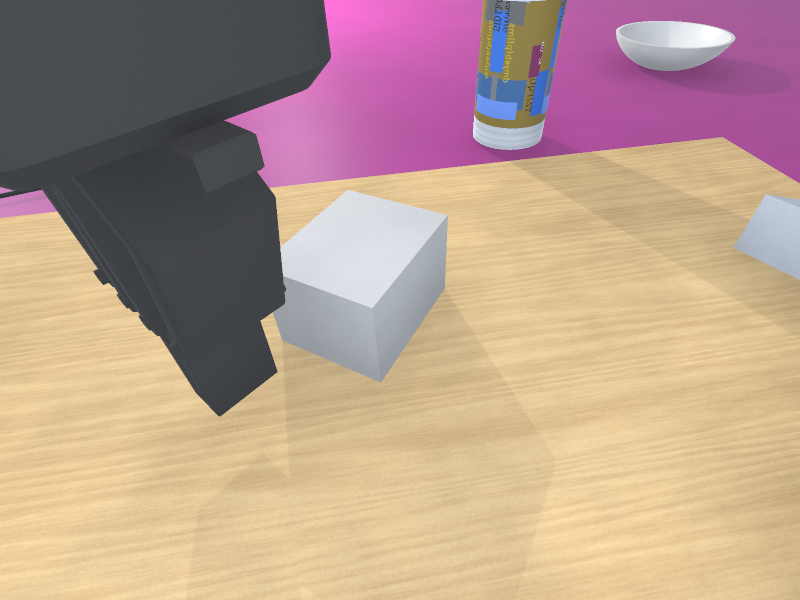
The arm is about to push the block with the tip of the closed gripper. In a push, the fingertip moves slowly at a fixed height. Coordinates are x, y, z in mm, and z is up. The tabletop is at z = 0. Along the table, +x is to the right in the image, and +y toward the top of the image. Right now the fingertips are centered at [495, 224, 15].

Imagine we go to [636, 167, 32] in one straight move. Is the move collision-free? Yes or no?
Yes
